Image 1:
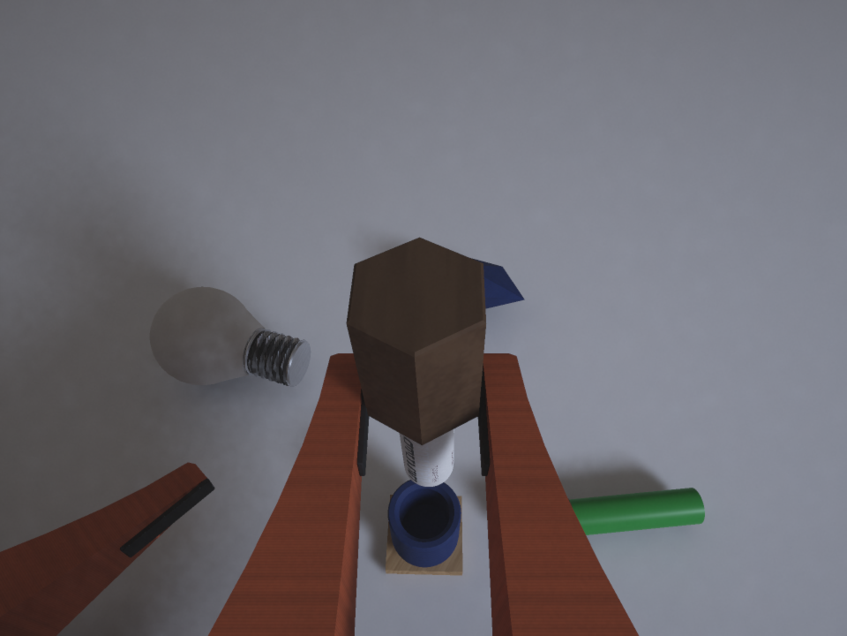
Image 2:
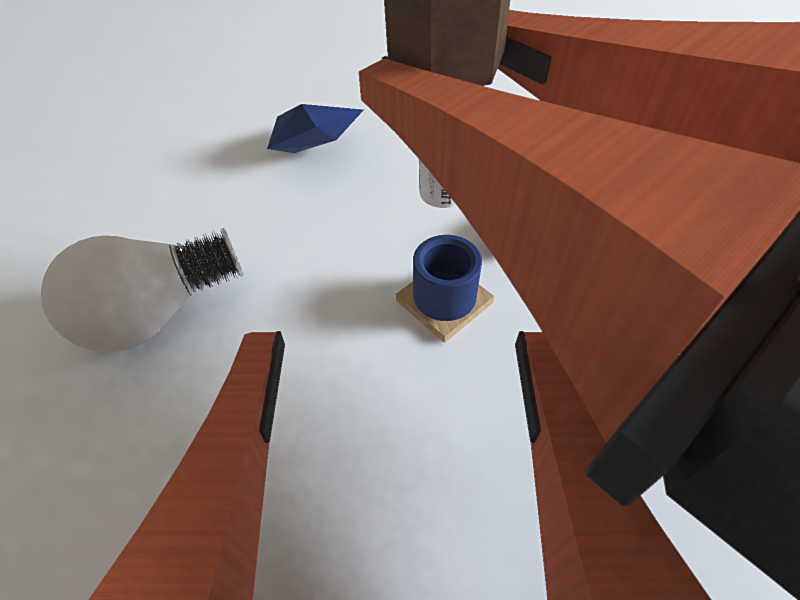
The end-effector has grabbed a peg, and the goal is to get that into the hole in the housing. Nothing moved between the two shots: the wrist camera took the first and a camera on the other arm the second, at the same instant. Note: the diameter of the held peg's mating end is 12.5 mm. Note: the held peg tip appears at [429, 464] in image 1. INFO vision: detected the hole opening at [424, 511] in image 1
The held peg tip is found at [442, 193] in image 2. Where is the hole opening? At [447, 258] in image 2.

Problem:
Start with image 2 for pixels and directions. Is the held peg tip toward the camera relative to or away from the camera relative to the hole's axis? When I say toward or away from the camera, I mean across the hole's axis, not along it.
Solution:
Away
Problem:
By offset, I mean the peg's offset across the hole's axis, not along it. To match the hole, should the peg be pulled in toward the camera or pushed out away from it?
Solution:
Pulled in
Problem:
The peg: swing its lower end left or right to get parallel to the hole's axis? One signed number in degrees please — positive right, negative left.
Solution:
-1
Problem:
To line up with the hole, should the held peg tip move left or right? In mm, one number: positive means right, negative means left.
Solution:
2.5
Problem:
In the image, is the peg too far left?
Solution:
Yes
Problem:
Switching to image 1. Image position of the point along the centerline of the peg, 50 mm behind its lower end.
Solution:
[421, 354]
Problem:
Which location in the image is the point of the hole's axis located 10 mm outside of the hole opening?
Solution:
[424, 498]
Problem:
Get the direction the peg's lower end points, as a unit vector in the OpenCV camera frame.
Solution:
[0.04, 0.61, 0.79]
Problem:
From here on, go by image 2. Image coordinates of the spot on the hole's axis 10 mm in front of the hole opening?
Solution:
[449, 235]
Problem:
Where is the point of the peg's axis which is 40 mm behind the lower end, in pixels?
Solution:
[447, 49]
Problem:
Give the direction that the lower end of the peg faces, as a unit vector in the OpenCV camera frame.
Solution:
[0.04, 0.58, 0.81]
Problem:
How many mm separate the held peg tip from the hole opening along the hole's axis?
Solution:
21.8 mm
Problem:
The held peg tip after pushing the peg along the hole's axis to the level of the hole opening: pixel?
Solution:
[439, 248]
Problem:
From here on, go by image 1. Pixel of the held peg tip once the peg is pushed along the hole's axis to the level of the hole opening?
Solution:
[429, 495]
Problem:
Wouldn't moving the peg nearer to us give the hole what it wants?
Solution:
Yes
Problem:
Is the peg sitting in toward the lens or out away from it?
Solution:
out
